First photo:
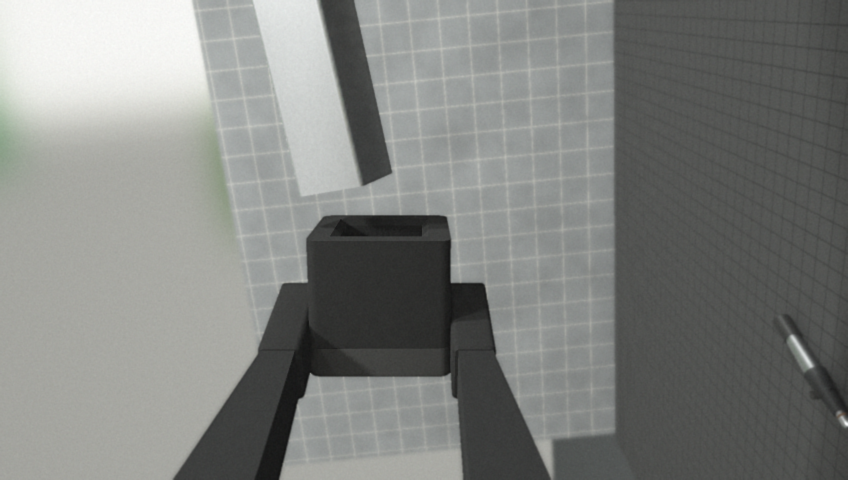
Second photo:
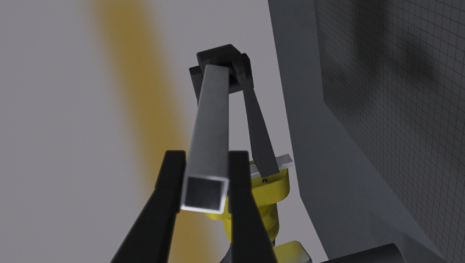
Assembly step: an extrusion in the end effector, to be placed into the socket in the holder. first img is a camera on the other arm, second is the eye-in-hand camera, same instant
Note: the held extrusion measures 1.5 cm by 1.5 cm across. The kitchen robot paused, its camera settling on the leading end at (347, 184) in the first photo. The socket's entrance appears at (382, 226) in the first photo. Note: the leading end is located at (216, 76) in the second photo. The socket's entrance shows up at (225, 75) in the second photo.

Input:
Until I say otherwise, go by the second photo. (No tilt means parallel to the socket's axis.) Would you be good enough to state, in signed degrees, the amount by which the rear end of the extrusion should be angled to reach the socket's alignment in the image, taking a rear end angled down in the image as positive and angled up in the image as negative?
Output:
-2°
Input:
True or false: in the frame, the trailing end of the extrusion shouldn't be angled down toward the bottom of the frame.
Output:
True
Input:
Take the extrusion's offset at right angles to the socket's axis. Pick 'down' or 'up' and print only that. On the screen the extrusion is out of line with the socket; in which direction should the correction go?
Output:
down
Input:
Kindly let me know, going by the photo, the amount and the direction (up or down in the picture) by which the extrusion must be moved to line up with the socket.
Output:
Down, 1.6 mm
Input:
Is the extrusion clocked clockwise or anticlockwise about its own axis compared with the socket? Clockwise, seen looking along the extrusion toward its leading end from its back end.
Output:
clockwise
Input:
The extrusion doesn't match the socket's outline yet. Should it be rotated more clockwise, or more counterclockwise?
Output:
It should be rotated more counterclockwise.
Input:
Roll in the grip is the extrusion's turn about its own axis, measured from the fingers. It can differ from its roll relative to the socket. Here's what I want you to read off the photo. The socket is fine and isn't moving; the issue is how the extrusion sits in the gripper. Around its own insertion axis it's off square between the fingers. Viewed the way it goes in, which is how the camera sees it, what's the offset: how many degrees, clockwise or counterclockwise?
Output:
9 degrees clockwise
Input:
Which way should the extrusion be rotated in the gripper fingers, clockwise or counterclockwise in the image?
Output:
Counterclockwise
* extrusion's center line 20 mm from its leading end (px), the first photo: (324, 87)
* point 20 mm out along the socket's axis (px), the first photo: (380, 127)
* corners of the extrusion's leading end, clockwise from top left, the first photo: (298, 197), (333, 183), (394, 172), (363, 186)
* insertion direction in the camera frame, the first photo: [0.00, 0.98, 0.22]
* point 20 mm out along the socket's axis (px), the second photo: (231, 83)
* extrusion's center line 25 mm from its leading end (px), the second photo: (214, 89)
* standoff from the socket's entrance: 8.2 mm
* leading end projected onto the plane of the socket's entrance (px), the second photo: (213, 73)
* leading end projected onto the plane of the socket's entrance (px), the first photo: (348, 223)
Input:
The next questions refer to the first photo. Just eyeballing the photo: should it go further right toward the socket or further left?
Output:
It should go further right.
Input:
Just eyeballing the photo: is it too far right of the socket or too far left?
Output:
It's too far left.
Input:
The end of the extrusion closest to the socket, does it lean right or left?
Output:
It leans right.
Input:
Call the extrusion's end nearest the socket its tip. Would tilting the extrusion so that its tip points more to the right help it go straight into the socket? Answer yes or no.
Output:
no
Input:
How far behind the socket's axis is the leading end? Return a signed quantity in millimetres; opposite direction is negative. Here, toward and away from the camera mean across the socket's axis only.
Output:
3.8
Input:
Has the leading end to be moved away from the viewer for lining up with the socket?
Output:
no
